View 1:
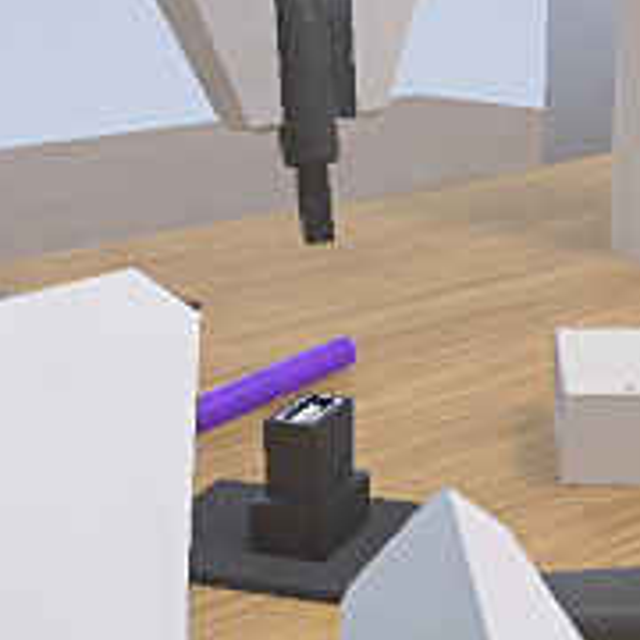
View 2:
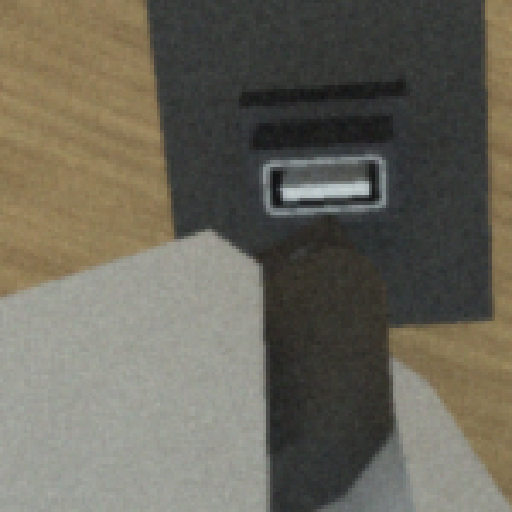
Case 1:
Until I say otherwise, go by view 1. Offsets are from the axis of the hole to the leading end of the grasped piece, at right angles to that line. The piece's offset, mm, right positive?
2 mm

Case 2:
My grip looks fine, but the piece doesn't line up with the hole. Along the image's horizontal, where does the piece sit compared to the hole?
To the right of it.

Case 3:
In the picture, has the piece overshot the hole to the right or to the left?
It has overshot to the right.

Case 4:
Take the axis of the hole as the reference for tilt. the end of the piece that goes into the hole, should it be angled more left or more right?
left

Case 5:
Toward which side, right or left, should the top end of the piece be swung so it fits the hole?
right

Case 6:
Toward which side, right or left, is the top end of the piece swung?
left

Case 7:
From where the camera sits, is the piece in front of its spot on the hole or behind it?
behind

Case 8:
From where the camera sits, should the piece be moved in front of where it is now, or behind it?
in front

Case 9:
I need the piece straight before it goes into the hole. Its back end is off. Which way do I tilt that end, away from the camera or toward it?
Toward the camera.

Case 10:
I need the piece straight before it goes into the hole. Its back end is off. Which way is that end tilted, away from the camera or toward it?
Away from the camera.
